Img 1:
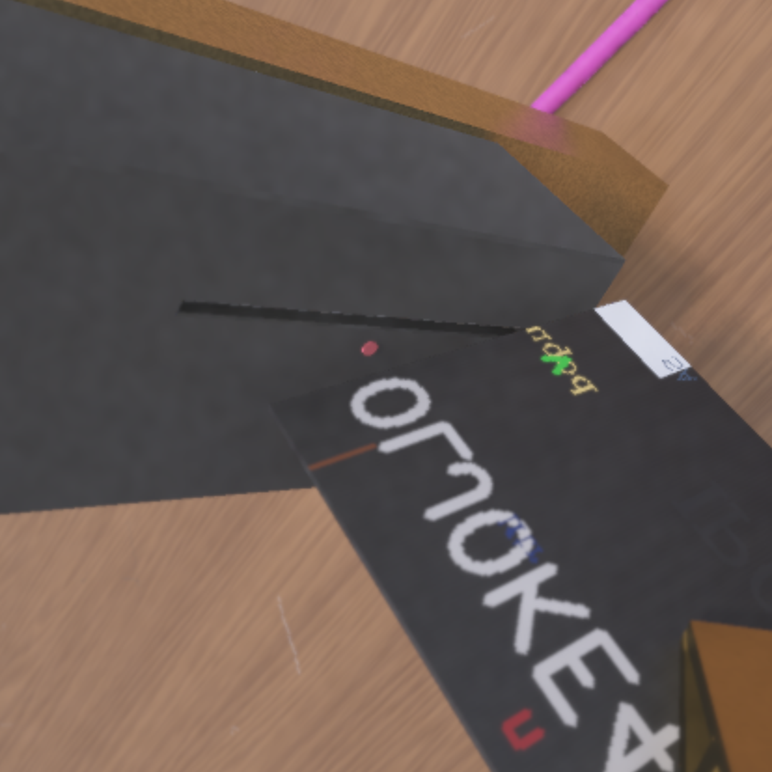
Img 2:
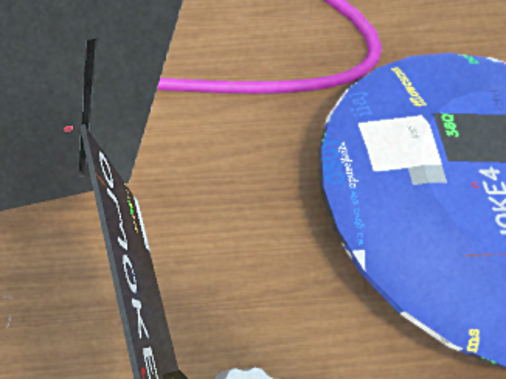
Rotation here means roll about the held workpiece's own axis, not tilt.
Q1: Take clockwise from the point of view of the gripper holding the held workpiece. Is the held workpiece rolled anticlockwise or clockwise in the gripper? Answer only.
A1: clockwise

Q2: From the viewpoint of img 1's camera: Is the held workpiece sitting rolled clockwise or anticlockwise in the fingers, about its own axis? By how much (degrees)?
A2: clockwise, 2°

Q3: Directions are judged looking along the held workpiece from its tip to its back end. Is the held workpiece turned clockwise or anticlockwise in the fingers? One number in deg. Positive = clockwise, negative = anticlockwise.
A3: -2

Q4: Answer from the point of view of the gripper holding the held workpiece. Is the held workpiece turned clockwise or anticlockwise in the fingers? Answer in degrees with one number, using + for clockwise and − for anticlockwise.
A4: 2
